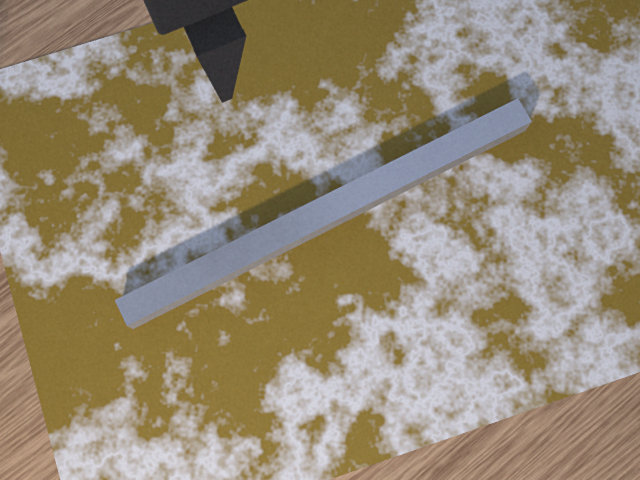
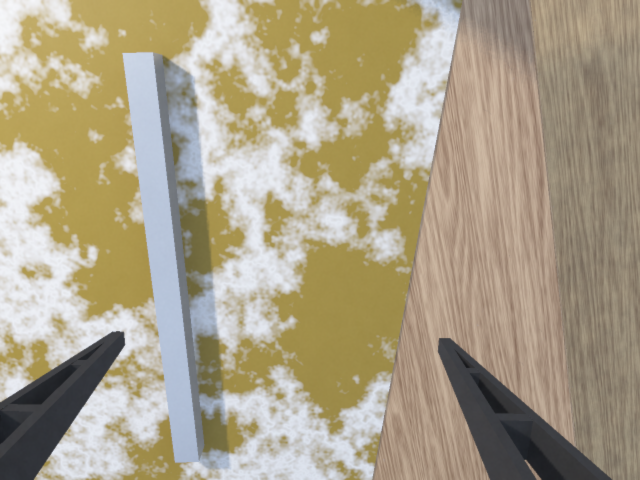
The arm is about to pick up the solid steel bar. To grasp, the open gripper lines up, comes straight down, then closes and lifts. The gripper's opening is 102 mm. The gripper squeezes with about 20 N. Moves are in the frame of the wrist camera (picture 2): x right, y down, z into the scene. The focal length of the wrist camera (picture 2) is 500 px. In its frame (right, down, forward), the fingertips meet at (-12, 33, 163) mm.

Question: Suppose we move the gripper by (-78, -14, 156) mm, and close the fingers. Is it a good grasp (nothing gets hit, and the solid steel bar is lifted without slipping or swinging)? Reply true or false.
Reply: true

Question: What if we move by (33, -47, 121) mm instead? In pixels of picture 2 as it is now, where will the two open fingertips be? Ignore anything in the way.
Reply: (266, 212) and (446, 216)

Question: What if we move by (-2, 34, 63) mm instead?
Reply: (175, 387) and (402, 391)

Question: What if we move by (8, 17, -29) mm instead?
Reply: (111, 422) and (492, 429)

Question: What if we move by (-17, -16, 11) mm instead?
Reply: (88, 285) and (381, 291)
